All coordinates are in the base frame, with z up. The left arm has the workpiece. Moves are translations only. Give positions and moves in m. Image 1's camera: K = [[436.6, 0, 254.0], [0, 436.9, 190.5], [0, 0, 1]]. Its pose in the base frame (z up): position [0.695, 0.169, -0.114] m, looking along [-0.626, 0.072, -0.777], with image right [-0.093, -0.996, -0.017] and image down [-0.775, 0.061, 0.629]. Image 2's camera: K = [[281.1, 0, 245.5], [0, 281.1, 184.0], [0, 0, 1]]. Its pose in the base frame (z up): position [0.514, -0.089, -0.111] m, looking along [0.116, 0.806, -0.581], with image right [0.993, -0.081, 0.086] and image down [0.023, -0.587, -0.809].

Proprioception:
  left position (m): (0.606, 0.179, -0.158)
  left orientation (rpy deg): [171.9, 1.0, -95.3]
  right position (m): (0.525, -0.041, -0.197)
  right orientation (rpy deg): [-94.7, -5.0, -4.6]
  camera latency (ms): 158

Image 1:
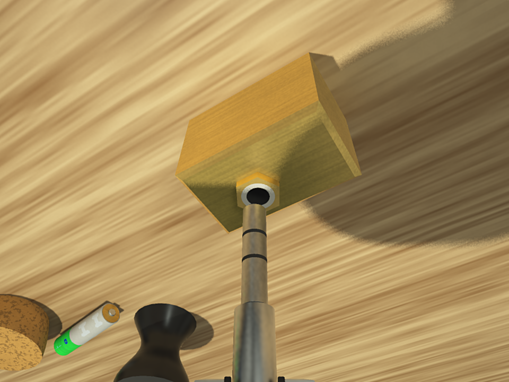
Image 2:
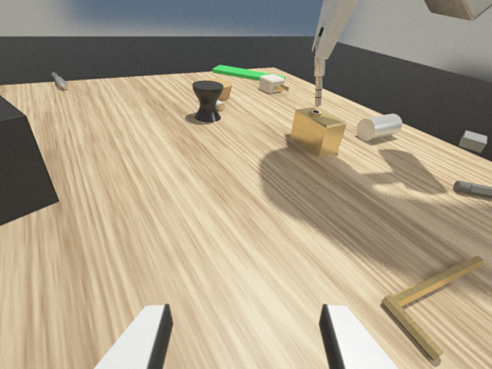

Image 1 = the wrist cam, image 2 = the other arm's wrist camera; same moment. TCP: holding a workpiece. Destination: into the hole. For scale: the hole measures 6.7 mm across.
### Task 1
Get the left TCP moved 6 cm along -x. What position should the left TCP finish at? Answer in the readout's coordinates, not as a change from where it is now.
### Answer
(0.546, 0.179, -0.158)
